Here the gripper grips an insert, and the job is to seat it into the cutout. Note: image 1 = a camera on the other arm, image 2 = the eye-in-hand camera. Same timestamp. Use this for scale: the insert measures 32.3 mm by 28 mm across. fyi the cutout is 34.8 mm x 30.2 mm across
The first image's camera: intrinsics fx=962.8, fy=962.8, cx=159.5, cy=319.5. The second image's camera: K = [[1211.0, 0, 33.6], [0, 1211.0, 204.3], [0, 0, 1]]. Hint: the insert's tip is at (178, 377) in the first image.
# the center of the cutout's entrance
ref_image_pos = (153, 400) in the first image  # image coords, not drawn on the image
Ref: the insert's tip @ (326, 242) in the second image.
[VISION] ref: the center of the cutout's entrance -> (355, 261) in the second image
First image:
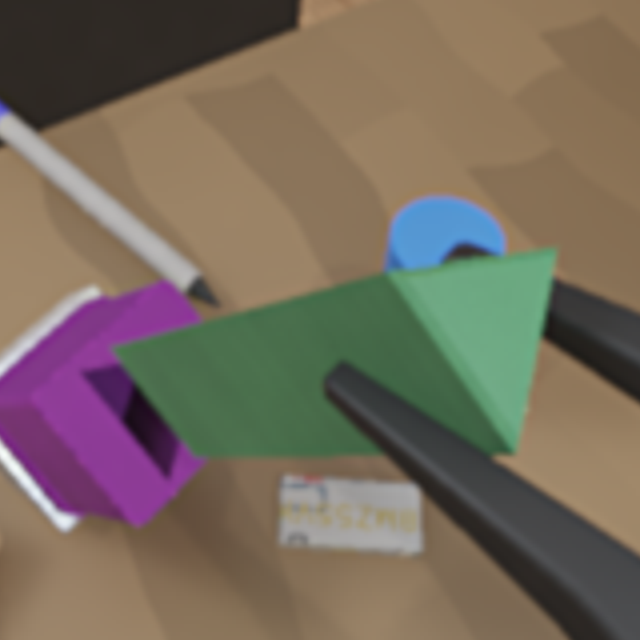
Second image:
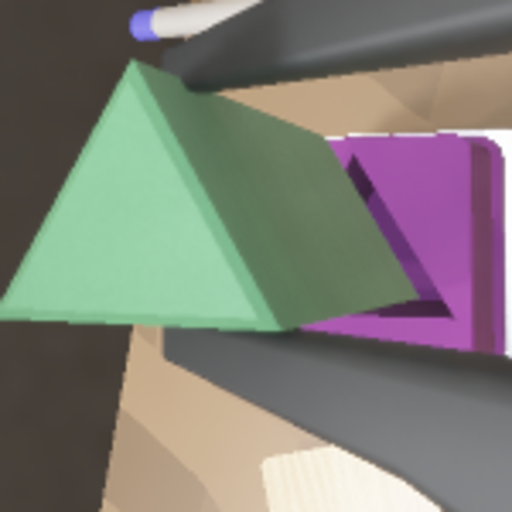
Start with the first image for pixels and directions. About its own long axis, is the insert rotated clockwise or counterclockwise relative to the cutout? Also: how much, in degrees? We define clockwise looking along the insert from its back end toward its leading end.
Clockwise, 1 deg
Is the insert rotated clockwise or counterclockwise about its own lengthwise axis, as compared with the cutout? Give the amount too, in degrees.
Clockwise, 1 deg
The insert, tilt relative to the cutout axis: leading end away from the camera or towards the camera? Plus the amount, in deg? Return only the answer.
Towards, 2 deg
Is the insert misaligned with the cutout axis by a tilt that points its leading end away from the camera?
No
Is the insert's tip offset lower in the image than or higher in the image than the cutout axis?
Higher
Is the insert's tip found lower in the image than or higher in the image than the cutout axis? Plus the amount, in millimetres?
Higher, 4.7 mm
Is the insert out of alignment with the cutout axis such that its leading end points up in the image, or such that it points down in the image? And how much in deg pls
Down, 1 deg
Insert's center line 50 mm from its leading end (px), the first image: (299, 356)
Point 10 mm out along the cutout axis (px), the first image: (170, 398)
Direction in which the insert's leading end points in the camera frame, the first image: [-0.43, 0.13, 0.89]
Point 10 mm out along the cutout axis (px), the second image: (345, 264)
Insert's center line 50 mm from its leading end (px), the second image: (251, 239)
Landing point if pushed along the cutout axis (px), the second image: (339, 240)
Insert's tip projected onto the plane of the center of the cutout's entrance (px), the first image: (157, 379)
